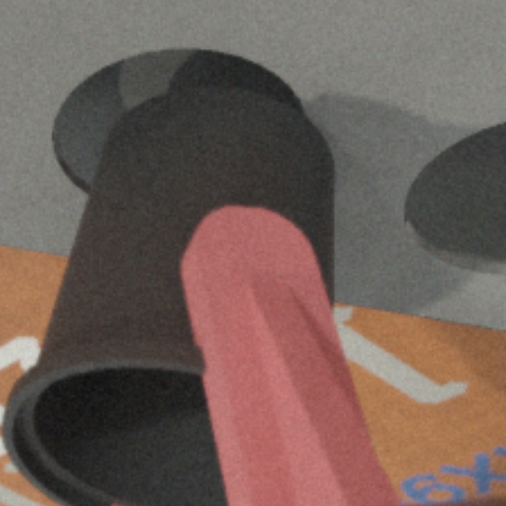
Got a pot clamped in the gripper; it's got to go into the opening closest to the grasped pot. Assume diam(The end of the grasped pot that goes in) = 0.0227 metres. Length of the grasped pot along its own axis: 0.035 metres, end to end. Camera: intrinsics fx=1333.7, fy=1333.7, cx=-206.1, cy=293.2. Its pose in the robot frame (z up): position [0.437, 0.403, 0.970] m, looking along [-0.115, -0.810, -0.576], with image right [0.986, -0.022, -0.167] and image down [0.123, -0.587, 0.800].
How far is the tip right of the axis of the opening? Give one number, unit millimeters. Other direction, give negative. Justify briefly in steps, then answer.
Tip at (214, 169), opening at (176, 139)
Gap along the axis ≈ 1.6 mm
Pushed straight in, it lands at (214, 157)
Its miss has a component of 37.9 px right
Scale that way ≈ 10.26 px/mm
Offset = 37.9 / 10.26 = 3.7 mm
Final answer: +3.7

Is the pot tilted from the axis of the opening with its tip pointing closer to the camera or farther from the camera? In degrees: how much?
Farther, 2 degrees

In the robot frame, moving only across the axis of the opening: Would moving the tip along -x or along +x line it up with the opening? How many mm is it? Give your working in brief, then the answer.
Move right ≈ -3.7 mm, along [0.98, 0.22, 0.00]
Move farther from the camera ≈ -2.9 mm, along [0.22, -0.98, 0.00]
x: -3.7 × 0.98 + -2.9 × 0.22 = -4.3 mm
Final answer: -x, 4.3 mm

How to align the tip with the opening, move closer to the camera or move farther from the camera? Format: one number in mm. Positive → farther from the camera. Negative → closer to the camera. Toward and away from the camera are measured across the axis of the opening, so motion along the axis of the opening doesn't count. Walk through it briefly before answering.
Tip at (214, 169), opening at (176, 139)
Gap along the axis ≈ 1.6 mm
Pushed straight in, it lands at (214, 157)
Its miss has a component of 19.7 px farther from the camera
Scale that way ≈ 6.7 px/mm
Offset = 19.7 / 6.7 = 2.9 mm
Final answer: -2.9

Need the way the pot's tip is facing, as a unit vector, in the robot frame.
[0.13, -0.01, -0.99]

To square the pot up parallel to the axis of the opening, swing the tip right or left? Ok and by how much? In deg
Left, 7 degrees

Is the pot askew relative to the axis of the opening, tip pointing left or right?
Right

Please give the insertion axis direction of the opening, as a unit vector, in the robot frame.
[0.00, 0.00, -1.00]

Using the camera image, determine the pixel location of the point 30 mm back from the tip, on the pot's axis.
(175, 412)

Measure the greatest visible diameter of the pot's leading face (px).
232 px

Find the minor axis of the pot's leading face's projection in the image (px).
155 px

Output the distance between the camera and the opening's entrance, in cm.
14.2 cm

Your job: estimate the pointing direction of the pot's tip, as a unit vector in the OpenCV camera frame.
[0.29, -0.77, 0.56]

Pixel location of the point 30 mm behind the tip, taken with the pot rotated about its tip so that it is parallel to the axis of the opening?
(219, 422)
